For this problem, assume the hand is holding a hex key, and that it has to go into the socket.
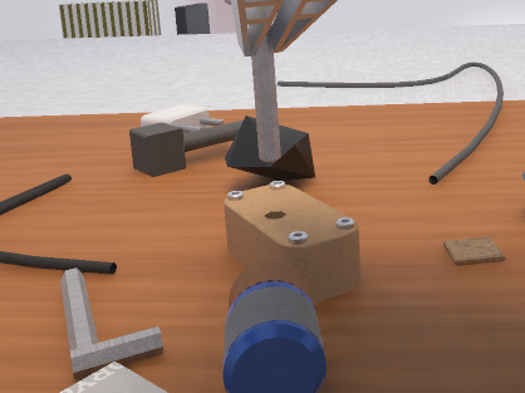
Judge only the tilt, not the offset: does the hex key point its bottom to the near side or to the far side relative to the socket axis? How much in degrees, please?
0 degrees
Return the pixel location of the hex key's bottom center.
(270, 159)
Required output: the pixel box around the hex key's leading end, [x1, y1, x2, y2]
[261, 156, 279, 161]
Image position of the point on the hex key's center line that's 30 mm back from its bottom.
(263, 69)
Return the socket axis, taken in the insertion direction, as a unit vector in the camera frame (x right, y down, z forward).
[0.05, 0.98, 0.19]
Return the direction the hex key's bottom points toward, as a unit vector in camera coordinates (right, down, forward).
[0.05, 0.98, 0.19]
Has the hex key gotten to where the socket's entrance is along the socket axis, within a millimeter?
No
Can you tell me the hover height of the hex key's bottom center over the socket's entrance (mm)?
19.5 mm
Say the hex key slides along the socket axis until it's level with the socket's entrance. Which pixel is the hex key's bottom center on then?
(274, 214)
